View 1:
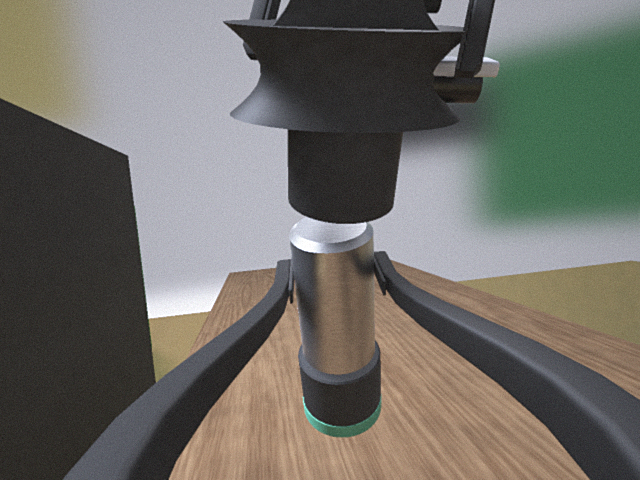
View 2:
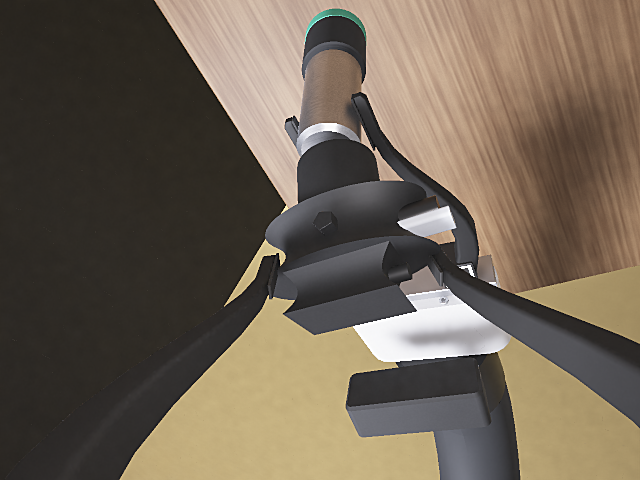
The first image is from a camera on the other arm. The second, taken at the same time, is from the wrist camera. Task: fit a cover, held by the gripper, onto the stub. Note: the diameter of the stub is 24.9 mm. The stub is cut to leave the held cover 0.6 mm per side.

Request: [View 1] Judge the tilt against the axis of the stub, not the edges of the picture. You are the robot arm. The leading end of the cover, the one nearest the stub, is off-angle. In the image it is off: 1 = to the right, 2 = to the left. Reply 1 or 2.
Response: 2

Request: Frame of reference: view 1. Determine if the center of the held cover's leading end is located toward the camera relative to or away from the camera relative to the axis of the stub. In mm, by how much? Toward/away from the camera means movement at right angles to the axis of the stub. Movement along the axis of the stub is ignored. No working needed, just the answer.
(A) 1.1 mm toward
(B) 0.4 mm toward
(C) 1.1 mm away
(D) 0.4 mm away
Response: A

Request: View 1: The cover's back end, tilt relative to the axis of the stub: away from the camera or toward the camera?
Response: Toward

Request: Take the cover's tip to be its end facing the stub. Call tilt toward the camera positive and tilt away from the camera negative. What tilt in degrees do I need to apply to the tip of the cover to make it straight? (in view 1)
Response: +2°
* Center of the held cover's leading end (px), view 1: (340, 199)
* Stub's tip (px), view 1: (330, 225)
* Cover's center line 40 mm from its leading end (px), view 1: (350, 43)
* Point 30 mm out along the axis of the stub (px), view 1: (323, 122)
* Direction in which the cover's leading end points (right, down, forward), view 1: [-0.03, 0.86, 0.51]
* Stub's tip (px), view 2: (328, 151)
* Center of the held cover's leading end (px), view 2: (336, 168)
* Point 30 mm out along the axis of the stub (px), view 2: (324, 215)
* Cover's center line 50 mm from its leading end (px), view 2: (348, 289)
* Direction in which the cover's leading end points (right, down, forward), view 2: [-0.05, -0.83, 0.55]
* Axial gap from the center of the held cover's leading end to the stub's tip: 8.5 mm
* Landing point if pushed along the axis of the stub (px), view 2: (337, 151)
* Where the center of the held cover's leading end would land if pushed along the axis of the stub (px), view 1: (342, 226)
